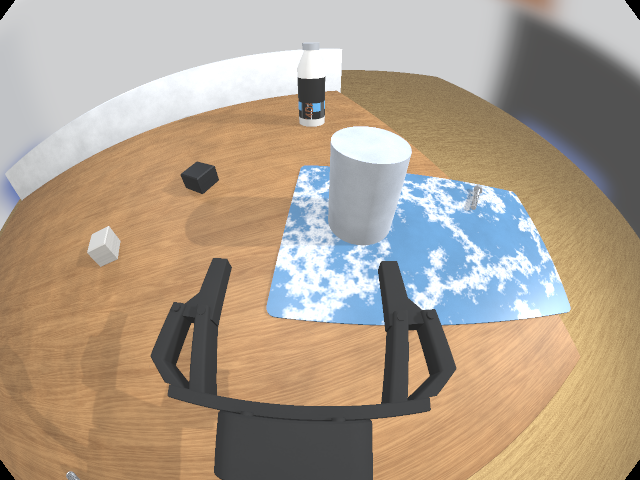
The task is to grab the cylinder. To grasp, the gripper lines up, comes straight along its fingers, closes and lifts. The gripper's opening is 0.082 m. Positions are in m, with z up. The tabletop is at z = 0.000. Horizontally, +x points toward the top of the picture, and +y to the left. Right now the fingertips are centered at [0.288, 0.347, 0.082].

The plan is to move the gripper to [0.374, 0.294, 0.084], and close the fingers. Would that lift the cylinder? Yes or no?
No
